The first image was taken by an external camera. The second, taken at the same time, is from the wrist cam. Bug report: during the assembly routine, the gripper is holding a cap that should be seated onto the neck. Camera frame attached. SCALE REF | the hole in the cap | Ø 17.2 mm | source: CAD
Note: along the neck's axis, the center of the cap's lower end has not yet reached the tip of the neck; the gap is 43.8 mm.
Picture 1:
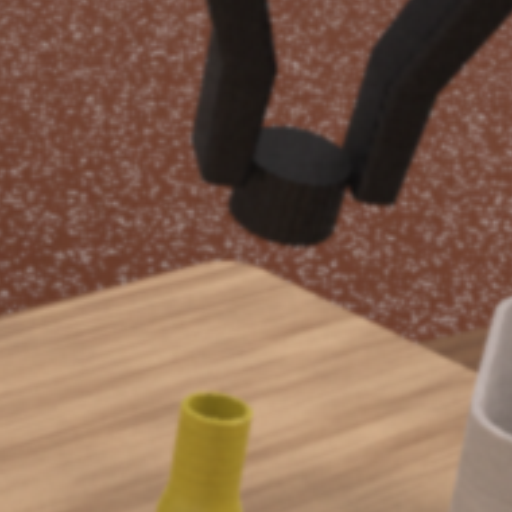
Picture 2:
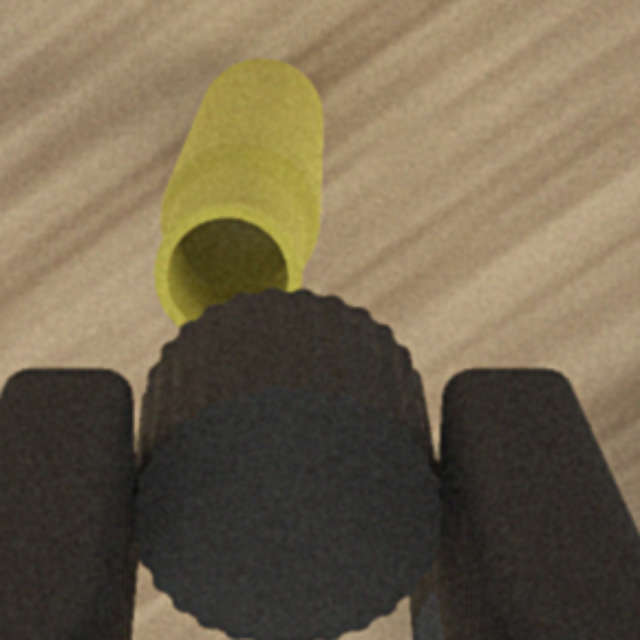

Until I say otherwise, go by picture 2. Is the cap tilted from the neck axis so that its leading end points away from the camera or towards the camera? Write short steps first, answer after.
Leading end at [283, 414]
10 mm back along its center line: [286, 483]
If it were straight, that would be at [279, 459]
The difference has a component of 23.7 px away from the camera
At about 12.56 px/mm, that's 23.7 / 12.56 = 1.9 mm
Its back end leans asin(1.9 / 10) = 11° that way, so its leading end points towards the camera
Answer: Towards

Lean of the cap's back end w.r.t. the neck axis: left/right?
Right

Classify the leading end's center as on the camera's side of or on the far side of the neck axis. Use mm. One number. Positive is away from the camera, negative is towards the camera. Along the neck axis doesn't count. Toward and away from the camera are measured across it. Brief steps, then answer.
Picture 2: leading end at [283, 414], neck at [227, 276]
Picture 1: leading end at [281, 216], neck at [217, 406]
Let g be the gap along the axis, d the offset away from picture 2's camera, and s the offset to the right in picture 2
s ≈ 6.8 mm
In picture 2 it looks 9.7 mm out along the axis: 0.27 g + 0.96 d - 0.07 s = 9.7
In picture 1 it looks 40.8 mm out along the axis: 0.91 g - 0.41 d + 0.05 s = 40.8
Solving: g = 43.7 mm, d = -1.7 mm
Answer: -1.7
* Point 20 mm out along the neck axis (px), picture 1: [231, 320]
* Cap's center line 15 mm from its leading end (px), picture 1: [299, 155]
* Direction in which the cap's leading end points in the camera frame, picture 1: [-0.27, 0.84, 0.47]
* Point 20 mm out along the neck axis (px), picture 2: [215, 333]
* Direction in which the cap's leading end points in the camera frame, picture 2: [0.00, -0.48, 0.88]
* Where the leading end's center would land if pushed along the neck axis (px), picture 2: [295, 272]
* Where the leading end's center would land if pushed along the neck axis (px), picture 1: [248, 407]
